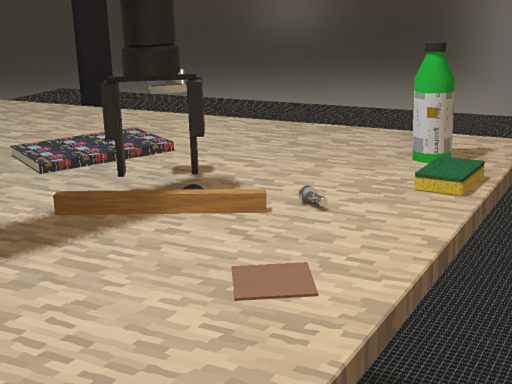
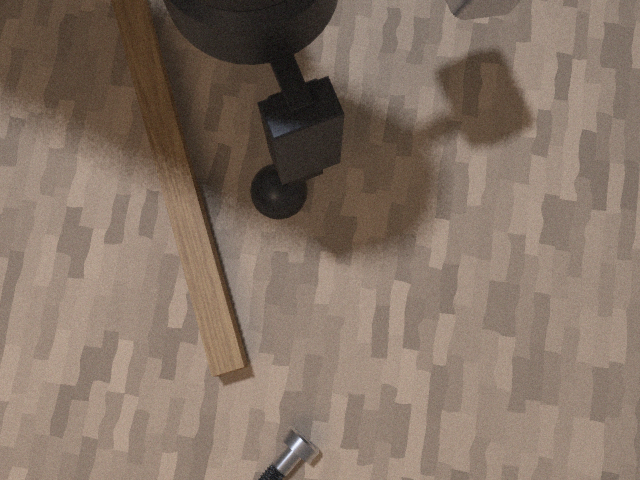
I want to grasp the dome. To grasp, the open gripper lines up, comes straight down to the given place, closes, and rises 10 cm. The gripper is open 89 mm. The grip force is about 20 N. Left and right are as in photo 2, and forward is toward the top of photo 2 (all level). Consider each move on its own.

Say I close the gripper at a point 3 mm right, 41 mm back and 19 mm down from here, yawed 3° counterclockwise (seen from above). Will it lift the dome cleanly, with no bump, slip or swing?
No

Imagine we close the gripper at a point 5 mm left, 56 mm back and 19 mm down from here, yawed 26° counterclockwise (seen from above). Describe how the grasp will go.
It slips out of the fingers as they lift.

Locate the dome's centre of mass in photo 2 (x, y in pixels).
[278, 188]
